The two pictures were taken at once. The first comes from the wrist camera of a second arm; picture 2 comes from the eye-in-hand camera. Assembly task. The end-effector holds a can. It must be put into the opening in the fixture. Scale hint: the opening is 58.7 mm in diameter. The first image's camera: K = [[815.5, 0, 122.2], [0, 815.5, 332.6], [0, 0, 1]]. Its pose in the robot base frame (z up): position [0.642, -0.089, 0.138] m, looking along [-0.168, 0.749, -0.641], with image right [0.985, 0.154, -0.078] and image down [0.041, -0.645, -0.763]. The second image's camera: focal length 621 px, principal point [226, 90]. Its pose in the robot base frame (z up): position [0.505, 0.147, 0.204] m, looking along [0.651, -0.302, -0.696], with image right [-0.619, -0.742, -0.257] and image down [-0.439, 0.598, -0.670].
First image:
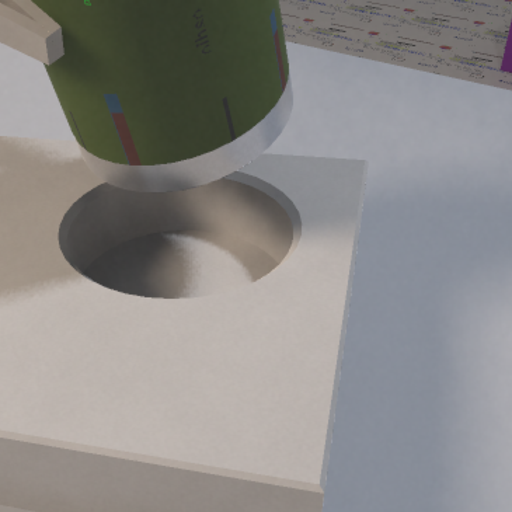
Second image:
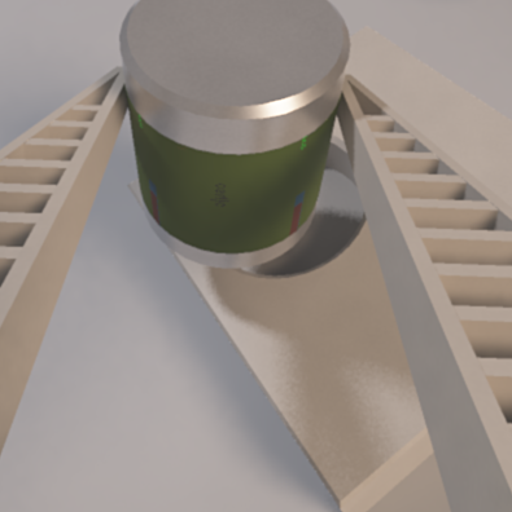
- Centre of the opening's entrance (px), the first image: [178, 224]
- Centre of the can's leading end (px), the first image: [185, 122]
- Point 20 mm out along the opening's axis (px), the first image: [175, 154]
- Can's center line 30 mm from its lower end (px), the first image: [155, 18]
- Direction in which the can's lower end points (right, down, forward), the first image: [0.28, 0.61, 0.74]
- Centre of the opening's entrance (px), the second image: [280, 195]
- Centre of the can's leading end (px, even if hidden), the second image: [229, 191]
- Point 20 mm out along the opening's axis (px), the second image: [267, 161]
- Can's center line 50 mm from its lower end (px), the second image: [233, 83]
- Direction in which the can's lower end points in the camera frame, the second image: [-0.02, 0.69, 0.72]
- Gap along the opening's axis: 0.0204 m
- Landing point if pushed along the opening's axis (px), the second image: [244, 224]
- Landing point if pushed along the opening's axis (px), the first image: [187, 191]
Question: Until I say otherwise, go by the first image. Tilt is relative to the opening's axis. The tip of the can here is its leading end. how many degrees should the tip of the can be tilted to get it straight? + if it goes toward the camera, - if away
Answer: +11°
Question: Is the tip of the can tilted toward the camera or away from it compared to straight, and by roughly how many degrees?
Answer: Away from the camera, 11°
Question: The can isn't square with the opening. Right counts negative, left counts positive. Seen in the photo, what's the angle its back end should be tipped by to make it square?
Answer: -12°
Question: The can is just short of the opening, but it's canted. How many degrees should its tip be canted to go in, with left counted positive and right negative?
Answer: +12°
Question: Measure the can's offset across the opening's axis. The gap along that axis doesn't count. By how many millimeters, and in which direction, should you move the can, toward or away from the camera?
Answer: 16.2 mm toward the camera
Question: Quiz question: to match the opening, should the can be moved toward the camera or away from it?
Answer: Toward it
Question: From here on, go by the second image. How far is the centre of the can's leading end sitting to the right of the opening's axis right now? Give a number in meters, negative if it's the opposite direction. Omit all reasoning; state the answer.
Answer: -0.0153
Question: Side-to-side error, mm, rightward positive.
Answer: -15.3 mm
